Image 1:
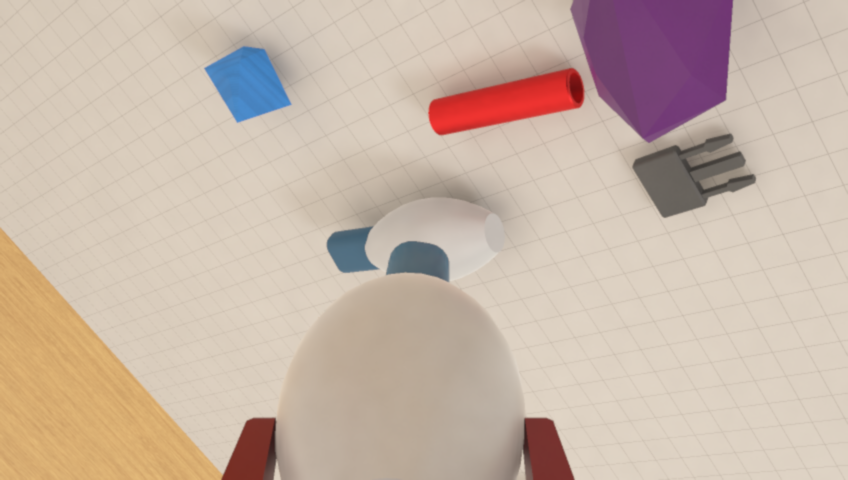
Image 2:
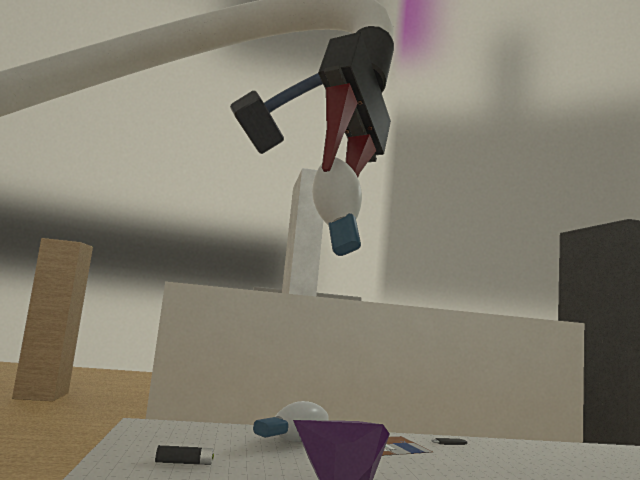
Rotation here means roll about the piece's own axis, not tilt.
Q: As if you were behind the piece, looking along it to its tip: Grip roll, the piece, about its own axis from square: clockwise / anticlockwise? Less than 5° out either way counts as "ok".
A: Clockwise
